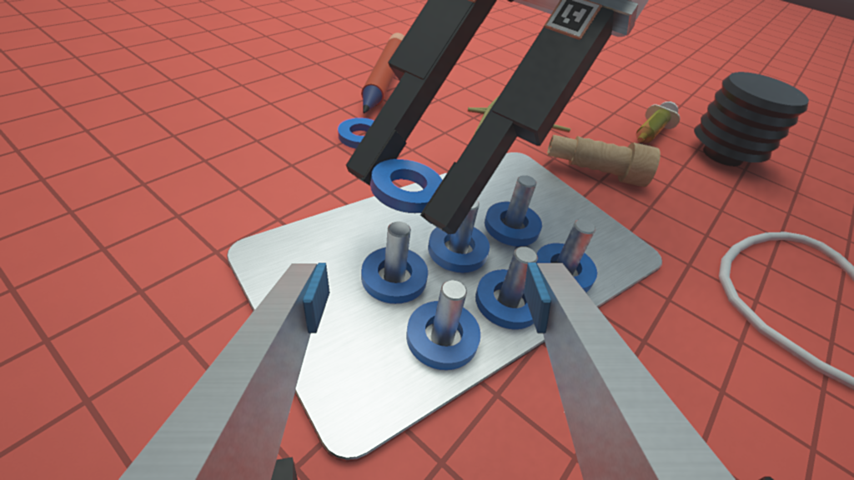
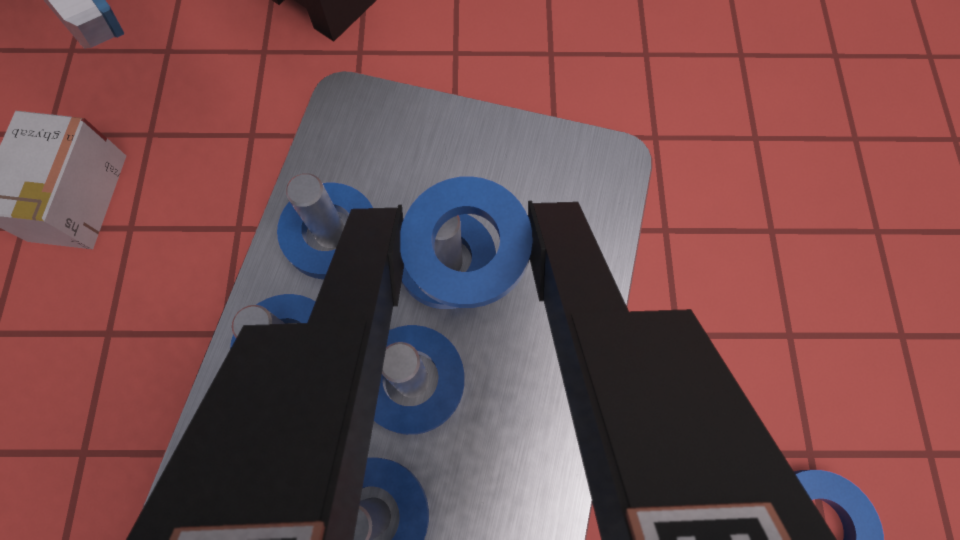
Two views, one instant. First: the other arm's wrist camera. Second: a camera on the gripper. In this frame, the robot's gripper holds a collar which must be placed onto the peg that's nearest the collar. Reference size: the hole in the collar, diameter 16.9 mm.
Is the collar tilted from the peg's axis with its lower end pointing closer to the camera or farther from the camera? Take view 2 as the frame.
Farther
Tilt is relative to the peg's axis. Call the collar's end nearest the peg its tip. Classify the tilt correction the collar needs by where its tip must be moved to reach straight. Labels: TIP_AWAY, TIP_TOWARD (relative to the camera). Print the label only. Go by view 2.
TIP_TOWARD
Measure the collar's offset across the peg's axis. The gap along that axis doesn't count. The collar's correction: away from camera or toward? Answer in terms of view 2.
Away from the camera.
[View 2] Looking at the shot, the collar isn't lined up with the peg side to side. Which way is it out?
Right
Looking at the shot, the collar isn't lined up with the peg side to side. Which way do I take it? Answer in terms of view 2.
Left
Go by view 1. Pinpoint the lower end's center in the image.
(406, 190)
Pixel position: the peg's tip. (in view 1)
(399, 228)
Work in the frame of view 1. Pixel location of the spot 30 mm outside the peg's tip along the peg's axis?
(404, 173)
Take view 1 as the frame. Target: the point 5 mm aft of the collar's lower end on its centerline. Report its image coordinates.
(408, 181)
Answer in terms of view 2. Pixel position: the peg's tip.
(441, 221)
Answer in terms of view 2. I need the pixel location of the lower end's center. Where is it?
(467, 245)
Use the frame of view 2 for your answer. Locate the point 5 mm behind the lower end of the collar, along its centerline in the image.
(465, 239)
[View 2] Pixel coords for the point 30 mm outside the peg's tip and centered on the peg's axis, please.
(434, 169)
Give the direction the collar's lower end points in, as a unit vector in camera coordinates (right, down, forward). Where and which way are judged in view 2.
[0.04, 0.23, 0.97]
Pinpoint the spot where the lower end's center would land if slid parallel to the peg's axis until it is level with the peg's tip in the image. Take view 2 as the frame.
(467, 259)
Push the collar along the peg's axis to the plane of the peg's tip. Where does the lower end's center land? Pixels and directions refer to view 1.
(404, 209)
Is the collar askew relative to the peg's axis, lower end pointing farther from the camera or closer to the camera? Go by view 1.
Closer
